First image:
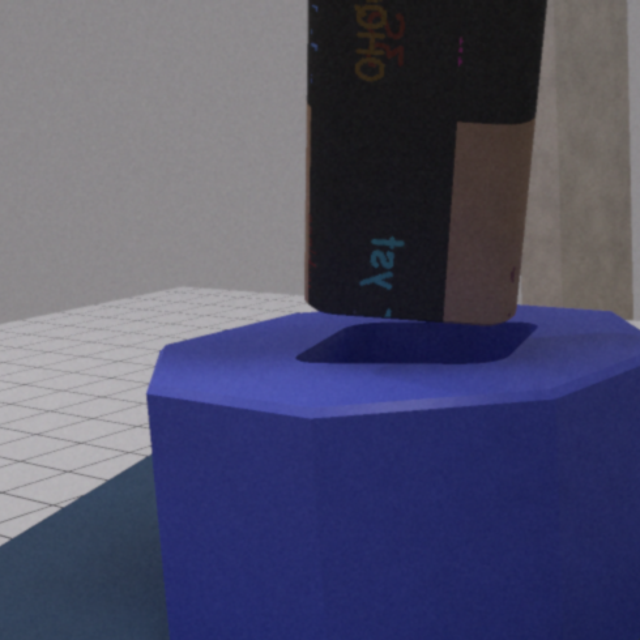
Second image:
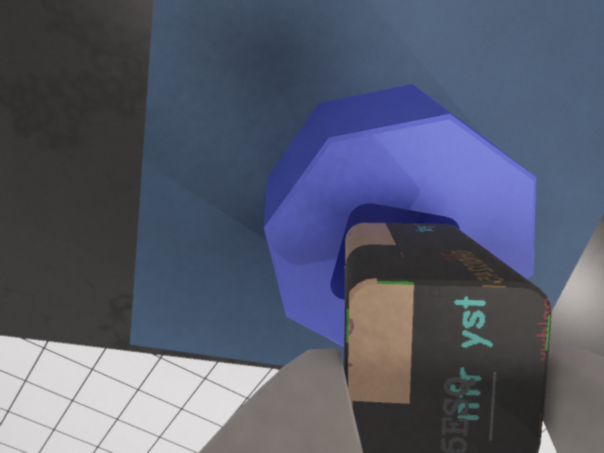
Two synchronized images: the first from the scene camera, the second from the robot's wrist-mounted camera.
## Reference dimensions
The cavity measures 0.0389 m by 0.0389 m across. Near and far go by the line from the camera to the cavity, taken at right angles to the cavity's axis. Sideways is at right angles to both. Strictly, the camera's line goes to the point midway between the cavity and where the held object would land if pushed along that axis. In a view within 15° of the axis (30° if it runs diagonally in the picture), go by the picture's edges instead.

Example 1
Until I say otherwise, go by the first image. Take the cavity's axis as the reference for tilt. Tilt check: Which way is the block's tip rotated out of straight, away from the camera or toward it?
The tip is rotated 18° away from the camera.
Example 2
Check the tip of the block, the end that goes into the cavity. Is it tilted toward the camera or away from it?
Away from it
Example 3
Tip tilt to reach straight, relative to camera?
18° toward the camera.
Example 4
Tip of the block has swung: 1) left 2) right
1
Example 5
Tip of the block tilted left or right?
Left
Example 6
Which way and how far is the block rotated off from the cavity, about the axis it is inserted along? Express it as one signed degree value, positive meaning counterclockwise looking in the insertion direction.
+12°
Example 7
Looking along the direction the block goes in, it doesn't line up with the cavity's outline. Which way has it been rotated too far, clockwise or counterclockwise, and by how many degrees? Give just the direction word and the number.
counterclockwise 12
